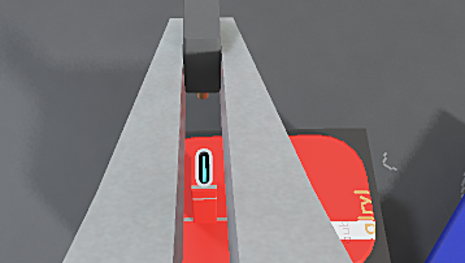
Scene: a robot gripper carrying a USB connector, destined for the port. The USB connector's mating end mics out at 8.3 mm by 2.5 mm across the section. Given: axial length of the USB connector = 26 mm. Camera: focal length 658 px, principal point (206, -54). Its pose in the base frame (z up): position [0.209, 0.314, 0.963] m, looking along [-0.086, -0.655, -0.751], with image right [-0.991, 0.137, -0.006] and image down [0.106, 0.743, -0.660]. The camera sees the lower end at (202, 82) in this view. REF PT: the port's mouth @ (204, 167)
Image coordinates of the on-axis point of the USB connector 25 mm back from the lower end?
(201, 14)
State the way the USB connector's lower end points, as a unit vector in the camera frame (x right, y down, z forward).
[0.01, 0.66, 0.75]
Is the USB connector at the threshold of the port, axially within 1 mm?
No
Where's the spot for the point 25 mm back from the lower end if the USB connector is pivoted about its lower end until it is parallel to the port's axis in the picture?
(201, 14)
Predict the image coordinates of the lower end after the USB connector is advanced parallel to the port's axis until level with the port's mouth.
(204, 157)
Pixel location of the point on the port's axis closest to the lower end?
(202, 94)
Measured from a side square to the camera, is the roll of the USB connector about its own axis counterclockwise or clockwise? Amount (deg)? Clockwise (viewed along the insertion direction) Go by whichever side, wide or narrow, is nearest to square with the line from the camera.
0 degrees
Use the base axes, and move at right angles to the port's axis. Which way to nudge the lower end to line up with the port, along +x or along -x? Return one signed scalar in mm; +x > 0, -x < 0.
0
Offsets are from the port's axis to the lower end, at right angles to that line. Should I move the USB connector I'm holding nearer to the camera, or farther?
I should move it nearer.
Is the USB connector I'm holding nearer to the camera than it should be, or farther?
It's farther than it should be.
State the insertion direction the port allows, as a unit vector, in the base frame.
[0.00, 0.00, -1.00]
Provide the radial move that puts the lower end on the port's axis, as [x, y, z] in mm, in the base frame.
[0.4, 2.7, 0.0]
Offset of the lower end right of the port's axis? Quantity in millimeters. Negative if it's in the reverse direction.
0
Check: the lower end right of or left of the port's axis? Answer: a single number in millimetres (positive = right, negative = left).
0
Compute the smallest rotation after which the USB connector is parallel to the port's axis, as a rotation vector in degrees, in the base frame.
[0, 0, 0]
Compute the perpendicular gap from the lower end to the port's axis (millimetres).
3 mm
